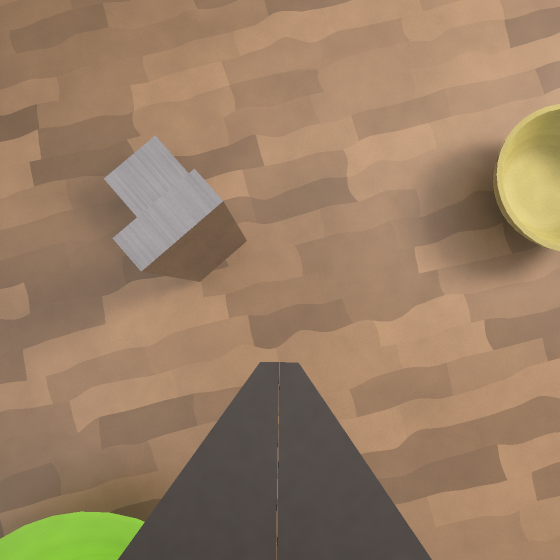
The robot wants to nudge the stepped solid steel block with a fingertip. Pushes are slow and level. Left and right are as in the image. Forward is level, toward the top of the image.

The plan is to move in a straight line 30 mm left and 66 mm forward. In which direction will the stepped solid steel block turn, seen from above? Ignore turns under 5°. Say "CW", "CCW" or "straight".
CCW

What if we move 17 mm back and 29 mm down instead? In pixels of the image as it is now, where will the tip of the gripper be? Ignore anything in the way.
(279, 393)

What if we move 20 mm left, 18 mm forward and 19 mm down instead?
(233, 320)

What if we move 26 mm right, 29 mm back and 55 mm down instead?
(326, 399)

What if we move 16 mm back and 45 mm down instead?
(279, 381)

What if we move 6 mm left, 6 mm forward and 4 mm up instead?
(261, 357)

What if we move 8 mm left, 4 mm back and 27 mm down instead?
(261, 366)

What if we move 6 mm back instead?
(278, 389)

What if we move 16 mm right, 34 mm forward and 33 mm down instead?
(311, 285)
